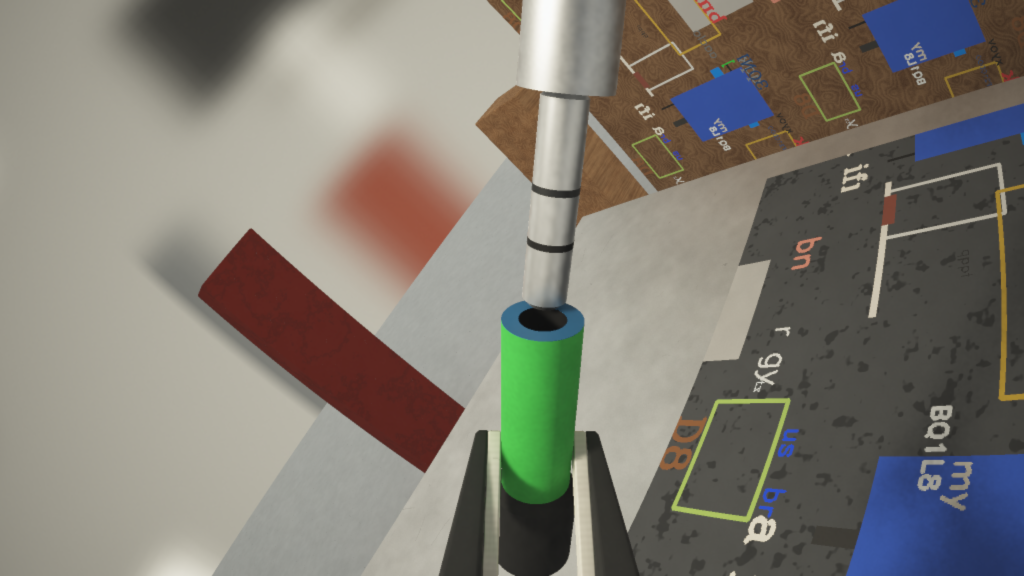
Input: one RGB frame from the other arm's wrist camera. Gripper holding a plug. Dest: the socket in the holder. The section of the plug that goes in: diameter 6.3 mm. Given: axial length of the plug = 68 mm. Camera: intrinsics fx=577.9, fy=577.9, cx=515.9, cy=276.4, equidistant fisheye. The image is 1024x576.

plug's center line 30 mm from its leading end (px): (566, 88)
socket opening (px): (542, 319)
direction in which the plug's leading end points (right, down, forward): [-0.08, 0.91, 0.41]
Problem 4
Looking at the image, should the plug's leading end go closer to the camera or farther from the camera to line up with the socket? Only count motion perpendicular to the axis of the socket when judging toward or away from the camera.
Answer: closer
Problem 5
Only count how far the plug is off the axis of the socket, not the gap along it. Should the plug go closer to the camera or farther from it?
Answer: Closer
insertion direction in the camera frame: [-0.01, 0.90, 0.44]
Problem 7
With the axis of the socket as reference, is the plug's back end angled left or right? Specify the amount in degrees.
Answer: right, 4 deg
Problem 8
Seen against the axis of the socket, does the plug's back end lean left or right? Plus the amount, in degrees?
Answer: right, 4 deg
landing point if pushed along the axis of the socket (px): (543, 305)
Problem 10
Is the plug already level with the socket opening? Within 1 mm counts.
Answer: yes
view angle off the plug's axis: 63 deg
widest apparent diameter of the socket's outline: 49 px
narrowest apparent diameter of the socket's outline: 25 px
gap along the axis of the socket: 0.3 mm
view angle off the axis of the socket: 60 deg
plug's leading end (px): (543, 303)
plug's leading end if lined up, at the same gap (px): (543, 317)
